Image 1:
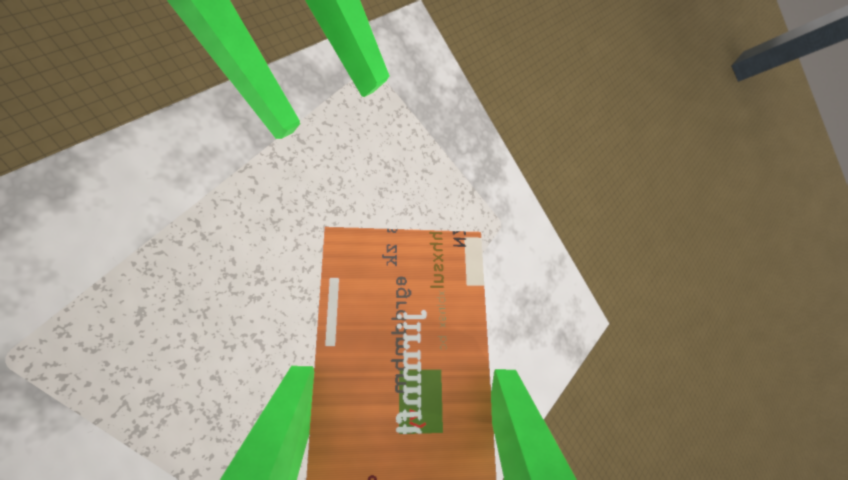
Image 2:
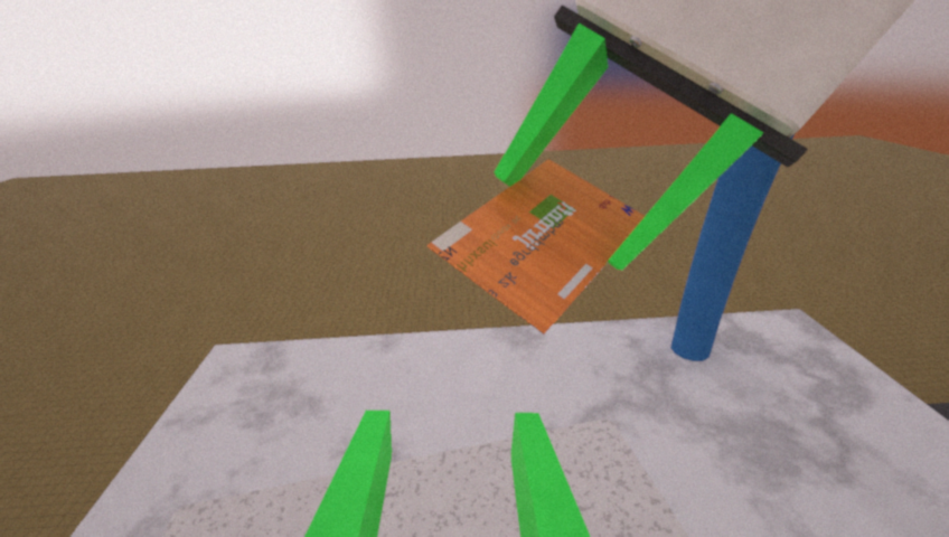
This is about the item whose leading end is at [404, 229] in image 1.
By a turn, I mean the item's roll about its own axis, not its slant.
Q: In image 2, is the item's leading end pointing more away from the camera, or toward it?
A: toward
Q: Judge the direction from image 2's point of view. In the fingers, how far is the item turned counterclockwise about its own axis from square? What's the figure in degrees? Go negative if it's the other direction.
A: 5
